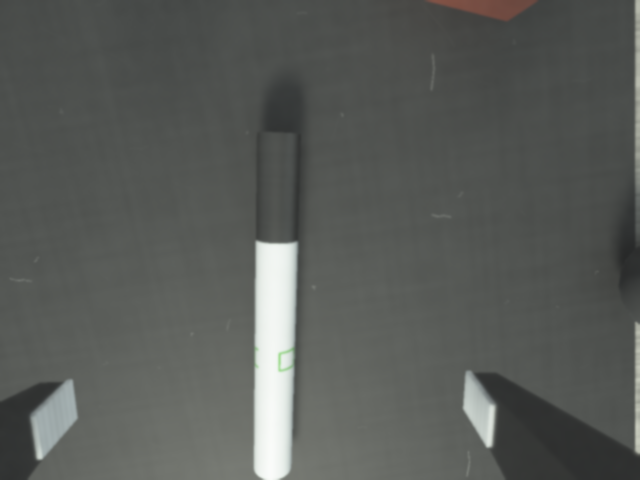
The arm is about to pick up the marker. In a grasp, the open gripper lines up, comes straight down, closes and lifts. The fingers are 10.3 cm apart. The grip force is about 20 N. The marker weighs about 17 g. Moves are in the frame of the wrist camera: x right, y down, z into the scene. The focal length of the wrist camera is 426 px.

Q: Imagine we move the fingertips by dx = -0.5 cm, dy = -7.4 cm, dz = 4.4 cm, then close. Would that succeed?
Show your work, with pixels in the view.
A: Open fingertips: (130, 150) and (410, 148)
Their height above the table: 0.9 cm
Way in: clear.
The fingers overlap it by 0.7 cm from their tips.
Width at the pads: 1.5 cm
Once gripped, the pads press on it about 5° from head-on.
Weight: about 17 g
Center of mass: (275, 312), 6.4 cm horizontally from the middle of where it's gripped
The pads can hold that.
Answer: Yes.

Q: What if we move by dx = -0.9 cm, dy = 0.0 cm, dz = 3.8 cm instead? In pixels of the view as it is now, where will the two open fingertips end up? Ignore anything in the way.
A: (112, 358) and (403, 352)

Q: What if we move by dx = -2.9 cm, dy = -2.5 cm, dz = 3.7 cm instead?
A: (54, 286) and (348, 281)

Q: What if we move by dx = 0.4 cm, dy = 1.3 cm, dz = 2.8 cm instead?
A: (137, 405) and (449, 397)
